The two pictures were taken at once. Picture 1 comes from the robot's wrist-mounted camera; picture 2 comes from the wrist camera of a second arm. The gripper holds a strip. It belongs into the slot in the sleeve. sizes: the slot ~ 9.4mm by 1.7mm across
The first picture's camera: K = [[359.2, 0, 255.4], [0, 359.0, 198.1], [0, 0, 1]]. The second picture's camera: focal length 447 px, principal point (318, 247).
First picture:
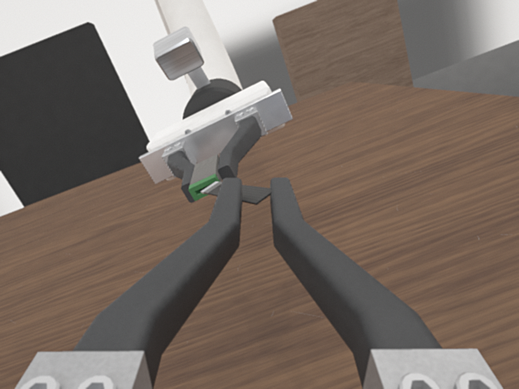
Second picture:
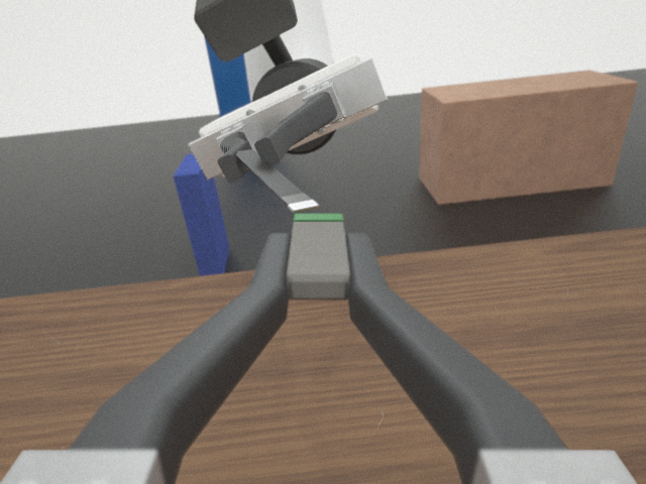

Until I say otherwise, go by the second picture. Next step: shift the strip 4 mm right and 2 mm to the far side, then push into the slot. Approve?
Not yet. Tilt the strip's back end 29 degrees right and 6 degrees to the far side, pivoting on its leading end. Then make that move, and slide it straight in.
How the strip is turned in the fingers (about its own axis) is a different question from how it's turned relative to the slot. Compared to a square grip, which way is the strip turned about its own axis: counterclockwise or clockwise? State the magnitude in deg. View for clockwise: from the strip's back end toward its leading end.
counterclockwise, 31 degrees
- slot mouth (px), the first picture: (204, 189)
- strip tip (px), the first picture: (208, 187)
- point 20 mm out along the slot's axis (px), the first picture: (201, 207)
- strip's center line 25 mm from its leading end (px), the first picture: (229, 190)
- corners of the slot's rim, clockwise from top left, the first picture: (195, 191), (212, 183), (214, 186), (197, 194)
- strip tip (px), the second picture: (306, 208)
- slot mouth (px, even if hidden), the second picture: (318, 224)
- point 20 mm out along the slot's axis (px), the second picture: (318, 201)
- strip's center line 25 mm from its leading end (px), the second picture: (274, 179)
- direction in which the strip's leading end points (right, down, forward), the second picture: [0.48, 0.48, -0.74]
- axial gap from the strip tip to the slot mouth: 7 mm
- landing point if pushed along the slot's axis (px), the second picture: (305, 217)
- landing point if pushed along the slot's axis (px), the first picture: (209, 181)
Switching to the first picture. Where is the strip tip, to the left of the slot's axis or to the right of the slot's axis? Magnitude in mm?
right, 2 mm
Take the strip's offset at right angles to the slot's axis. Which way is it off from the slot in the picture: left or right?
Right
